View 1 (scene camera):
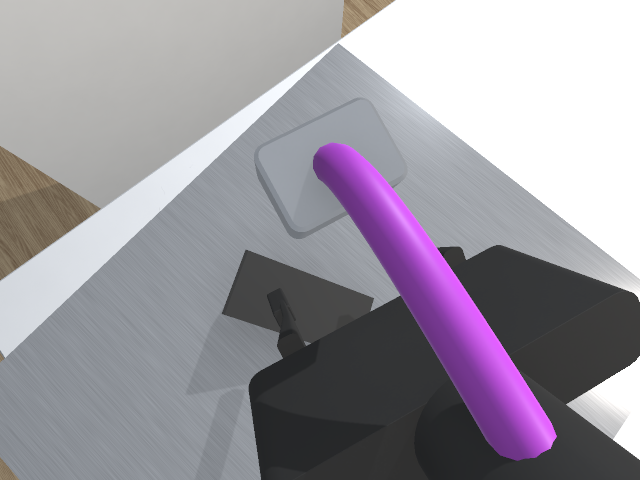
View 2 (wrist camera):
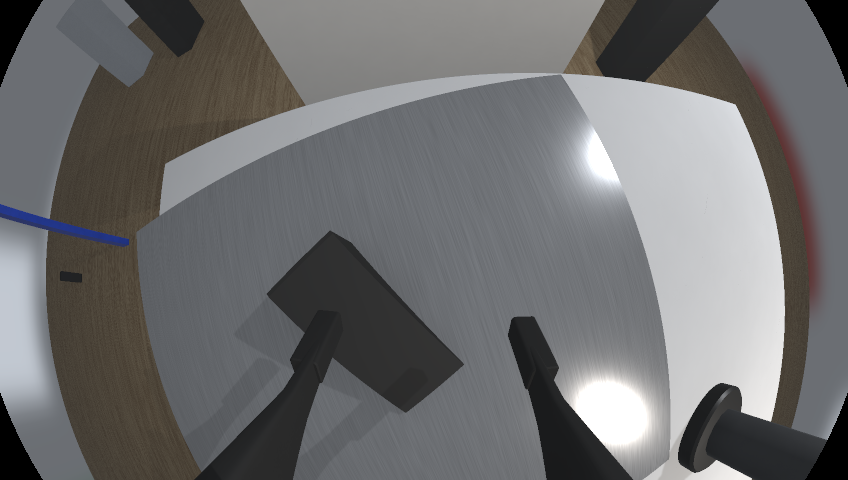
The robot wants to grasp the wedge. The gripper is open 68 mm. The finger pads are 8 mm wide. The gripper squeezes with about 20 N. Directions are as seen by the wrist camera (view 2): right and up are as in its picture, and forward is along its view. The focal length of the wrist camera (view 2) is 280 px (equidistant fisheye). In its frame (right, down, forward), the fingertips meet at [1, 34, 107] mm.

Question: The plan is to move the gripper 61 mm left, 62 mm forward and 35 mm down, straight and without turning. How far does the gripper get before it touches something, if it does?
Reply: About 18 mm
